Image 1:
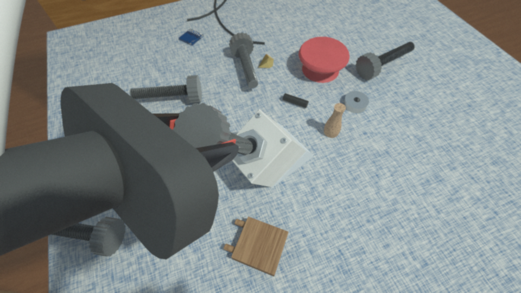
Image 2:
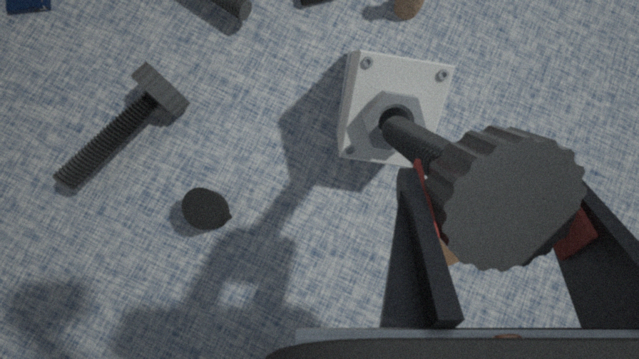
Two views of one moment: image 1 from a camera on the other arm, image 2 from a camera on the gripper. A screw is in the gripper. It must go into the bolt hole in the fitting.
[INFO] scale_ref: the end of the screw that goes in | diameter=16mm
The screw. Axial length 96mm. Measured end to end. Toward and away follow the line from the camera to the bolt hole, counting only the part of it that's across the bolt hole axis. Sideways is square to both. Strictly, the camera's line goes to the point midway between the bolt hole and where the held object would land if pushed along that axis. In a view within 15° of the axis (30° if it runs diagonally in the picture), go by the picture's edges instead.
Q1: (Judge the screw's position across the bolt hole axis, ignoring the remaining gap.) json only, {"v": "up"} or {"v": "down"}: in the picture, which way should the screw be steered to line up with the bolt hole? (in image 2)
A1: {"v": "up"}
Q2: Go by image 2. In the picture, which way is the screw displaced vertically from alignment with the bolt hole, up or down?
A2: Down
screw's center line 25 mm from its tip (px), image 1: (236, 143)
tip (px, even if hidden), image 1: (245, 147)
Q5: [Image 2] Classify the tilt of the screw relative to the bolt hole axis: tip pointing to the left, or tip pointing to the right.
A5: left
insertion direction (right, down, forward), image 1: [0.39, 0.20, 0.90]
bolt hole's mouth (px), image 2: (394, 123)
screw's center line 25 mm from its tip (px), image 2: (412, 141)
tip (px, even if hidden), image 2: (395, 130)
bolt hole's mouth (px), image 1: (248, 145)
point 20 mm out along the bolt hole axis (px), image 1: (239, 141)
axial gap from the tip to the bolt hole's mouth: 2.6 mm
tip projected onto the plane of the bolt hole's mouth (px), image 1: (246, 147)
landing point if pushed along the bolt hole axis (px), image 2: (394, 128)
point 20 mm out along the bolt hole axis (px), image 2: (402, 132)
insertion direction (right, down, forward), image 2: [0.03, -0.36, 0.93]
